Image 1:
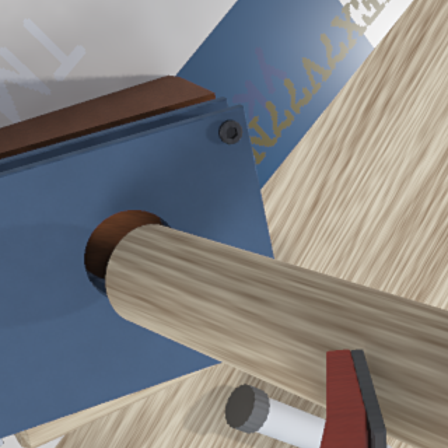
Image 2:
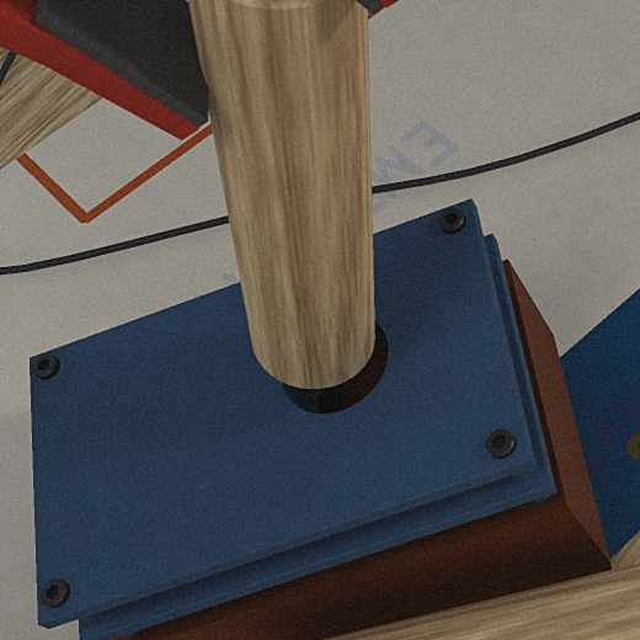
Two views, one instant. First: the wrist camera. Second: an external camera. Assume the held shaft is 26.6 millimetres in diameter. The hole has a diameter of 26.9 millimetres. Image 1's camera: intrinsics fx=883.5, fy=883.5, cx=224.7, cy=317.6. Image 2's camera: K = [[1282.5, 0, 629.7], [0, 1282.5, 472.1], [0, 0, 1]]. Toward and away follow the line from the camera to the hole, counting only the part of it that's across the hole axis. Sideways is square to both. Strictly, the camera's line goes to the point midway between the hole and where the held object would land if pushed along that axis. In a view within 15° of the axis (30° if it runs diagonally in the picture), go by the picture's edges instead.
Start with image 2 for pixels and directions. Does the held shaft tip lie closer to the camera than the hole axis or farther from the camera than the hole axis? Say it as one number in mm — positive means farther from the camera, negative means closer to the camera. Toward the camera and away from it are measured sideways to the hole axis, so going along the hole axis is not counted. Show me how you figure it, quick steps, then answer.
Image 2: tip at [314, 341], hole at [334, 361]
Image 1: tip at [143, 272], hole at [132, 257]
Let g be the gap along the axis, d the offset away from image 2's camera, and s the offset to the right in image 2
s ≈ -0.1 mm
In image 2 it looks 6.1 mm out along the axis: 0.63 g + 0.78 d = 6.1
In image 1 it looks 5.0 mm out along the axis: 0.36 g - 0.92 d - 0.16 s = 5.0
Solving: g = 11.0 mm, d = -1.1 mm
So: -1.1

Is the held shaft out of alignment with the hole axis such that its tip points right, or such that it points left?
left
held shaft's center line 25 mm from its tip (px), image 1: [203, 294]
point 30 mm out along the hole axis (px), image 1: [158, 293]
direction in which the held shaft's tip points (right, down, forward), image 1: [-0.65, -0.25, 0.71]
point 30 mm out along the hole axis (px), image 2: [271, 295]
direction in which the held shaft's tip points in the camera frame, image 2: [-0.16, 0.43, 0.89]
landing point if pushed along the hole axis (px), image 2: [336, 364]
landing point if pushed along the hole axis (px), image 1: [134, 259]

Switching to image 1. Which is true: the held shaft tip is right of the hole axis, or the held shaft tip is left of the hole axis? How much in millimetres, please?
0.6 mm right

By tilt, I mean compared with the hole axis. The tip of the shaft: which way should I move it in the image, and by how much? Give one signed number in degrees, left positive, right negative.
-23°

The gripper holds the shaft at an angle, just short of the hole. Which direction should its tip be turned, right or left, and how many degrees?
Right, 23 degrees
